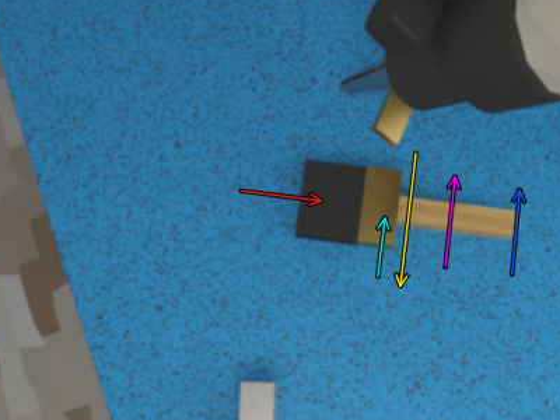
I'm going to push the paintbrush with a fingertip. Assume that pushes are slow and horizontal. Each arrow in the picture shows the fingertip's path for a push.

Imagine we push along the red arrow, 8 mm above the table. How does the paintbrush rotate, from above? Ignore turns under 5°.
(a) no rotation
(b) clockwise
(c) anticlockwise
a
